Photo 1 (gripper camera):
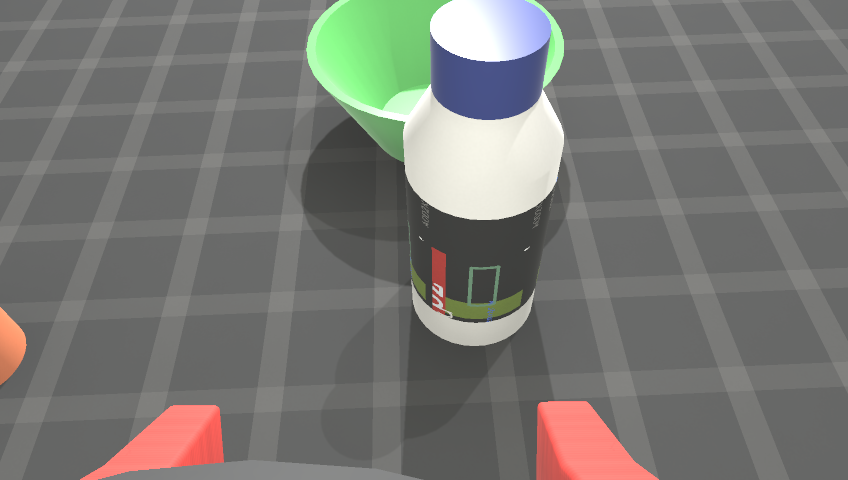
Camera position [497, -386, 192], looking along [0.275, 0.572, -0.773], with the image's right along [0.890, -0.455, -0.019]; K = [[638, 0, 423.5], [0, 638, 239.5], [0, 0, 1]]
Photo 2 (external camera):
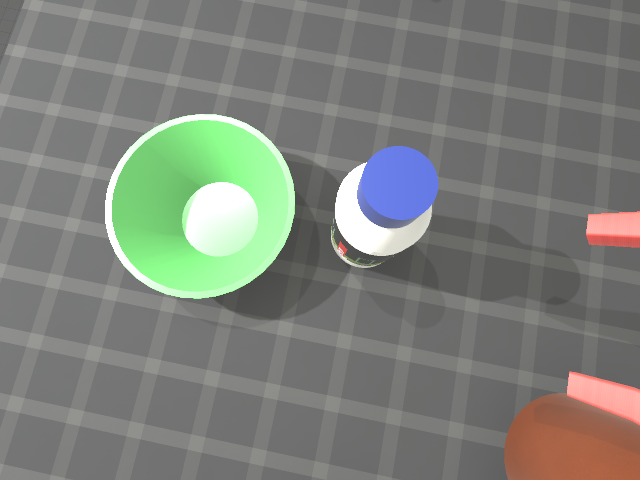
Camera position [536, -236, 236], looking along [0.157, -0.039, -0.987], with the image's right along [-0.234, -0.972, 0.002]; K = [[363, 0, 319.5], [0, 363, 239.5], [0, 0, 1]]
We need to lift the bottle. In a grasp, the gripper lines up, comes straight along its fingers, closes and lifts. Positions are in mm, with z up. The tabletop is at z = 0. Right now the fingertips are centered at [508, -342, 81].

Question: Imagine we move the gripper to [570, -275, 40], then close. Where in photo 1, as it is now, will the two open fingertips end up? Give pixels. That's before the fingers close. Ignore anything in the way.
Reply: [389, 224] and [567, 221]

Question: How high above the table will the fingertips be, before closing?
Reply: 40 mm

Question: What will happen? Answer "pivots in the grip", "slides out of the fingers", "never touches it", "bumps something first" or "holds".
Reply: holds

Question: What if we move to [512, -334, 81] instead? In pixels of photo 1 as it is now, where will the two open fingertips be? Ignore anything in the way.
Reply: [233, 400] and [532, 397]

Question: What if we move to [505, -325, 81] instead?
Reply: [180, 381] and [472, 378]
